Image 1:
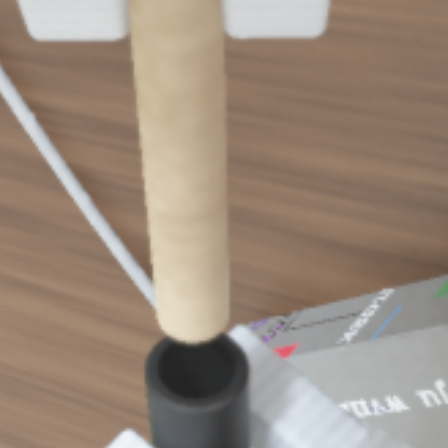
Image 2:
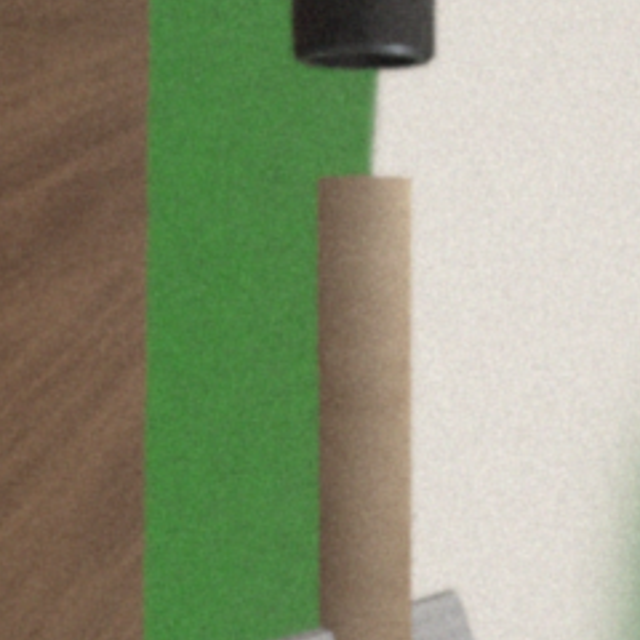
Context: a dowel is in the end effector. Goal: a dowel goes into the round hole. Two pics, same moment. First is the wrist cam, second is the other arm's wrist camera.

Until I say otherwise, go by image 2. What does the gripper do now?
It's lined up and straight, so slide it straight in.
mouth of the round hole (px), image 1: (196, 366)
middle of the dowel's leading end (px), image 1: (193, 312)
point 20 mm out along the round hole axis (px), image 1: (188, 218)
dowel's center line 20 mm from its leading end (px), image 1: (183, 146)
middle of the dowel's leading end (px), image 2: (364, 178)
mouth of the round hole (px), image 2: (364, 61)
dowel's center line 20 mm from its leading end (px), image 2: (364, 467)
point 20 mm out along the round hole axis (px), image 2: (364, 353)
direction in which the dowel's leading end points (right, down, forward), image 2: [0.00, -1.00, -0.05]
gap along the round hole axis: 7.9 mm
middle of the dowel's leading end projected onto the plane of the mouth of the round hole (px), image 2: (364, 61)
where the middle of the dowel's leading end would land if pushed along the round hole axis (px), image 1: (196, 366)
